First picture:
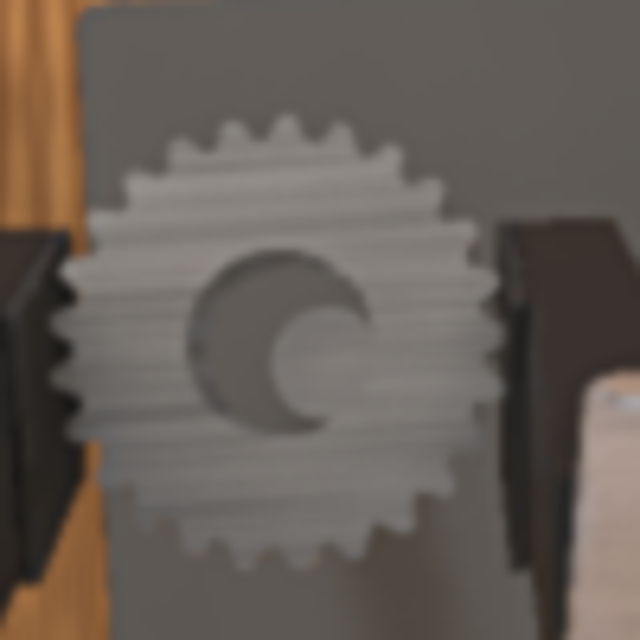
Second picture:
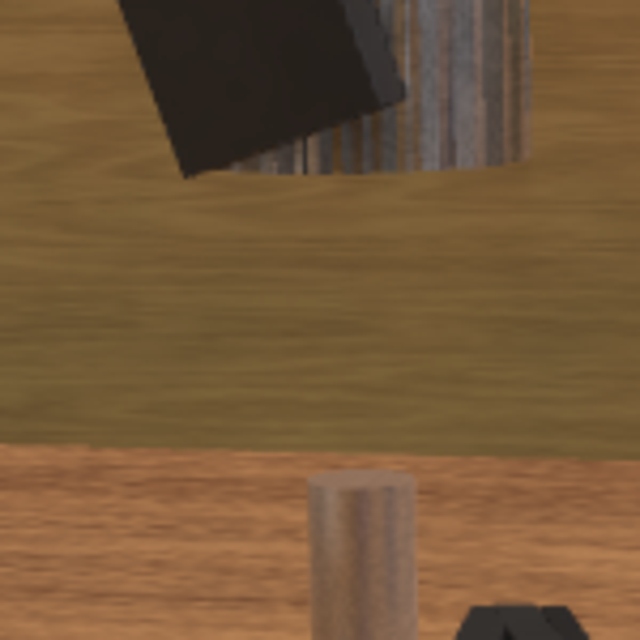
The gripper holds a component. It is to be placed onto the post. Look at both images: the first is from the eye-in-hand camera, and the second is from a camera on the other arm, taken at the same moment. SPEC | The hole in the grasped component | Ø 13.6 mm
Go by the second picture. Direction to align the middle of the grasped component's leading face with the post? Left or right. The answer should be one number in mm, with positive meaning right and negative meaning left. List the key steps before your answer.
Leading end at (359, 160), post at (360, 478)
Gap along the axis ≈ 31.1 mm
Pushed straight on, it lands at (367, 476)
Its miss has a component of 6.4 px right
Scale that way ≈ 10.23 px/mm
Offset = 6.4 / 10.23 = 0.6 mm
Final answer: -0.6
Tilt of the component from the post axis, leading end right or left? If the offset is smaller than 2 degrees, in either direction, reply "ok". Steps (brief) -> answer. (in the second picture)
Leading end at (359, 160)
10 mm back along its center line: (357, 57)
If it were straight, that would be at (357, 57)
The difference has a component of 0.4 px right
At about 10.4 px/mm, that's 0.4 / 10.4 = 0.0 mm
Its tail end leans asin(0.0 / 10) = 0° that way
Final answer: ok
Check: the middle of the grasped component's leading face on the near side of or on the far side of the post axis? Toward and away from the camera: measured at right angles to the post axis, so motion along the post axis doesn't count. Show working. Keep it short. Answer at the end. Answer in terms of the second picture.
Leading end at (359, 160), post at (360, 478)
Gap along the axis ≈ 31.1 mm
Pushed straight on, it lands at (367, 476)
Its miss has a component of 2.1 px to the far side
Scale that way ≈ 1.83 px/mm
Offset = 2.1 / 1.83 = 1.1 mm
Final answer: far side
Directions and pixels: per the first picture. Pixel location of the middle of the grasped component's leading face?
(294, 350)
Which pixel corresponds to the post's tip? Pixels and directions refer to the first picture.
(328, 364)
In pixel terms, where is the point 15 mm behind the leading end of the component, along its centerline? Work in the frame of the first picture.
(281, 343)
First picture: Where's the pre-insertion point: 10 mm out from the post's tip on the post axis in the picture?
(323, 361)
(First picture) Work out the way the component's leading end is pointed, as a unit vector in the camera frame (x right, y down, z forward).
[-0.06, 0.06, 1.00]
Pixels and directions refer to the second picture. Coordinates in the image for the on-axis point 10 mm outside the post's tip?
(358, 377)
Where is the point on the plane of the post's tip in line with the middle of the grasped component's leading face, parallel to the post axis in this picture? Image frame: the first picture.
(314, 361)
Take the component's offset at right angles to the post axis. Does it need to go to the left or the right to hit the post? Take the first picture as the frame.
right
